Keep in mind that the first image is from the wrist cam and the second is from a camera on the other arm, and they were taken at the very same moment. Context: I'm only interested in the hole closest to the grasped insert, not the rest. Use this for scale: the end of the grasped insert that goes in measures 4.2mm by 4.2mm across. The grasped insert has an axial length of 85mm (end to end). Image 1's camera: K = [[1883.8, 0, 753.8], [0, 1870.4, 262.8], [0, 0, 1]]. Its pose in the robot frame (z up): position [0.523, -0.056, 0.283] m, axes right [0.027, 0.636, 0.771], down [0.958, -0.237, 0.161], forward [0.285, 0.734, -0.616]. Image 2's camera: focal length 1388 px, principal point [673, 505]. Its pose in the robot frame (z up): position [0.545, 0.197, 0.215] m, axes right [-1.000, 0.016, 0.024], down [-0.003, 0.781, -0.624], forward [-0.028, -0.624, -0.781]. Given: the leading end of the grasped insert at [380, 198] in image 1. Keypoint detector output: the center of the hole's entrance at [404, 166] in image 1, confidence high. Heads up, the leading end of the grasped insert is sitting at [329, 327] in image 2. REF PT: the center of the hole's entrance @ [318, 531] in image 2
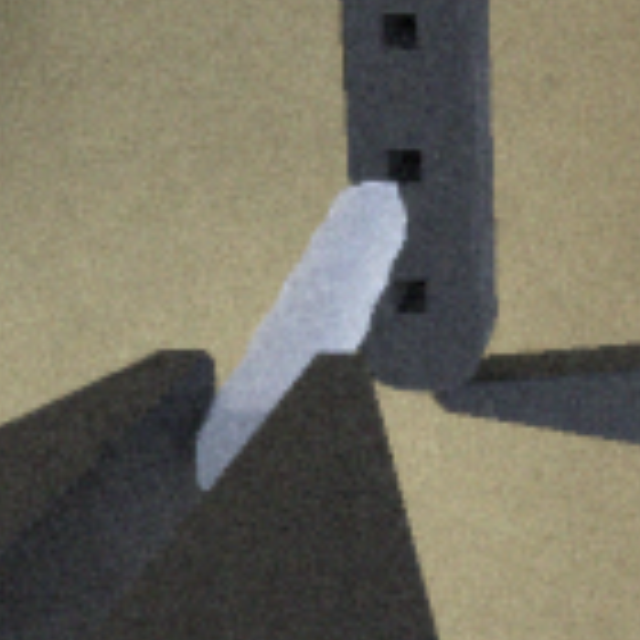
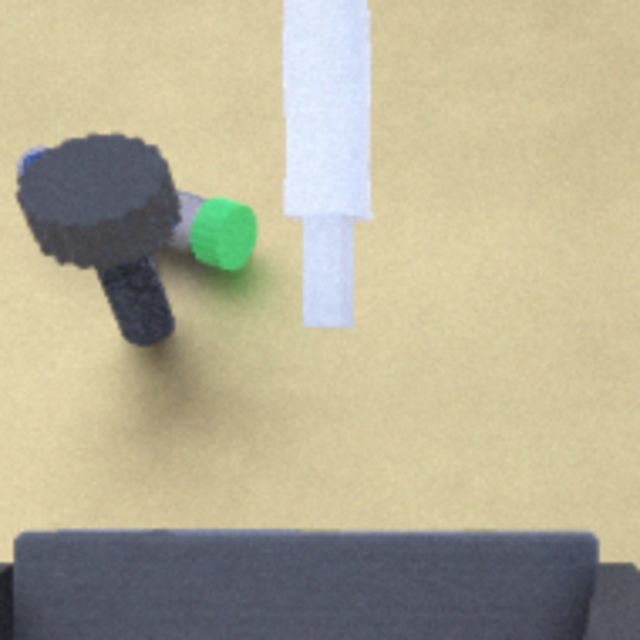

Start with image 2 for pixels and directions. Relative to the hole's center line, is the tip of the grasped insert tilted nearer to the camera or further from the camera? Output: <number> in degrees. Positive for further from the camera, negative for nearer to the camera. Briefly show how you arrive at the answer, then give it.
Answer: Tip at [329, 327]
30 mm back along its center line: [327, 50]
If it were straight, that would be at [329, 56]
The difference has a component of 6.5 px nearer to the camera
At about 2.8 px/mm, that's 6.5 / 2.8 = 2.3 mm
Its rear end leans asin(2.3 / 30) = 4° that way, so its tip points further from the camera
So: 4

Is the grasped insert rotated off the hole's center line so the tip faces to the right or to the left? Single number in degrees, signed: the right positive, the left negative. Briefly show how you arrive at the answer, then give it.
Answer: Tip at [329, 327]
30 mm back along its center line: [327, 50]
If it were straight, that would be at [329, 56]
The difference has a component of 2.4 px to the left
At about 9.4 px/mm, that's 2.4 / 9.4 = 0.3 mm
Its rear end leans asin(0.3 / 30) = 1° that way, so its tip points to the right
So: 1

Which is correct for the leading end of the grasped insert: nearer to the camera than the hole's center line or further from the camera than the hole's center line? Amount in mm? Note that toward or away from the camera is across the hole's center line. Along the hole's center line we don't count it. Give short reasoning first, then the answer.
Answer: Image 2: tip at [329, 327], hole at [318, 531]
Image 1: tip at [380, 198], hole at [404, 166]
Let g be the gap along the axis, d the offset away from image 2's camera, and s the offset to the right in image 2
s ≈ 1.1 mm
In image 2 it looks 22.7 mm out along the axis: 1.0 g + 0.03 d = 22.7
In image 1 it looks 4.9 mm out along the axis: 0.3 g + 0.77 d - 0.57 s = 4.9
Solving: g = 22.8 mm, d = -1.7 mm
So: 1.7 mm nearer

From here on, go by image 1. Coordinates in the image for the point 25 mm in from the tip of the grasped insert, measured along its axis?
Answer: [352, 254]

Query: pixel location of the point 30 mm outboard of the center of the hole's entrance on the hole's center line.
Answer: [357, 226]

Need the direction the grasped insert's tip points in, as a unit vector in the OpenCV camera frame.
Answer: [-0.07, -0.27, 0.96]

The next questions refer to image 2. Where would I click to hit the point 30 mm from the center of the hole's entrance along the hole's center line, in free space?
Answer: [319, 263]

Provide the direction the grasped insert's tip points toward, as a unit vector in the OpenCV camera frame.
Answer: [-0.01, 1.00, 0.08]

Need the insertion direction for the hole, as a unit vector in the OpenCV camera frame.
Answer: [0.00, 1.00, 0.01]

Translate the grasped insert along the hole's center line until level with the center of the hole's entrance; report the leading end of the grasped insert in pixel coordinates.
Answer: [328, 531]

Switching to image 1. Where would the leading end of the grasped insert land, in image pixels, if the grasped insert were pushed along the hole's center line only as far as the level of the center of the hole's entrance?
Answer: [414, 156]

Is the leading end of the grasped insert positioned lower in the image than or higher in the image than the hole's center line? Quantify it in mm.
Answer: 1.4 mm higher

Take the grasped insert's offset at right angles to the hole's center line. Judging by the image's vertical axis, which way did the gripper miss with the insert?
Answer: Up

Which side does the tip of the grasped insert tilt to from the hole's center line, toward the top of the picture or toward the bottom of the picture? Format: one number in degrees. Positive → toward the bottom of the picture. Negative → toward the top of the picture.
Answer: 1
